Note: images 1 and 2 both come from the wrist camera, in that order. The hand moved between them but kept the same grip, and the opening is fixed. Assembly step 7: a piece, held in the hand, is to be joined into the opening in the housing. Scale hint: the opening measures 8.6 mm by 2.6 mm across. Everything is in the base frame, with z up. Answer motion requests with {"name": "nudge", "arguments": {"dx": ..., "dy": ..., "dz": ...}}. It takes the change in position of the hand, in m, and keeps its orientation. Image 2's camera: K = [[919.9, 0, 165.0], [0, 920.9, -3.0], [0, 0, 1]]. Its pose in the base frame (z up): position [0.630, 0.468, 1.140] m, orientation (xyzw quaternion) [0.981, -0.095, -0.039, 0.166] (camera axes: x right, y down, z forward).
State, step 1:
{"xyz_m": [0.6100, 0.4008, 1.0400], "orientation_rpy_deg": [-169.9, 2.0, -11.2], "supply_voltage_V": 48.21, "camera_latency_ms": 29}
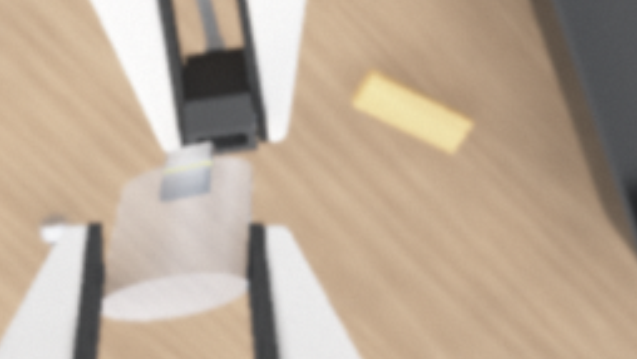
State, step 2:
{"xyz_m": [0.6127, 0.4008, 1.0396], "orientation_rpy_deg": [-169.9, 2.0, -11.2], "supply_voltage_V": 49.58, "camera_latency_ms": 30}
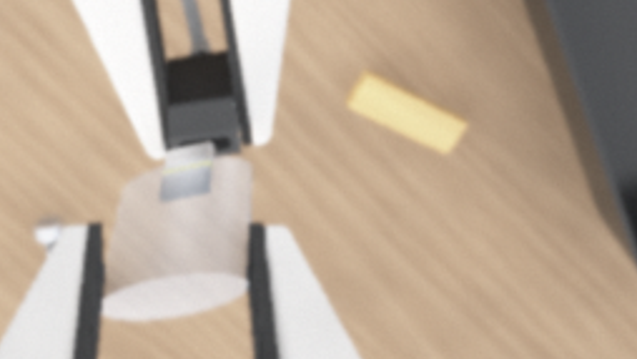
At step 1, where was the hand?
[0.6100, 0.4008, 1.0400]
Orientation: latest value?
[-169.9, 2.0, -11.2]
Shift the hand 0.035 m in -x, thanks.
{"name": "nudge", "arguments": {"dx": -0.0350, "dy": 0.0000, "dz": 0.0000}}
